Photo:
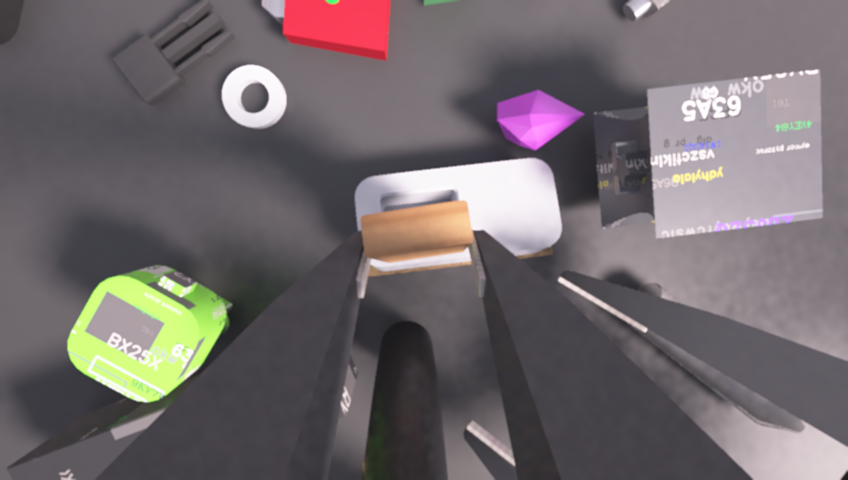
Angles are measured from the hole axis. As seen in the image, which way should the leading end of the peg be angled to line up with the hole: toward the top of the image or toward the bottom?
bottom

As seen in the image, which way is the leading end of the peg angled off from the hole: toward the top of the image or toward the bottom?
top

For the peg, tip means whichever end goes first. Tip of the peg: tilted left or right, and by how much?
Right by 3°

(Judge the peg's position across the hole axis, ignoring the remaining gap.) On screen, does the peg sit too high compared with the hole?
No

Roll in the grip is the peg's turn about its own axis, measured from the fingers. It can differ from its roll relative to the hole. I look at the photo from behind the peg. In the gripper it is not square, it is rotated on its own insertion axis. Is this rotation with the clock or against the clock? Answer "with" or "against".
against

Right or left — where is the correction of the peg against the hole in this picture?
Left

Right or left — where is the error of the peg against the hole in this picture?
Right

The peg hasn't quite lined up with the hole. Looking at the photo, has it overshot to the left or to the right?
It has overshot to the right.
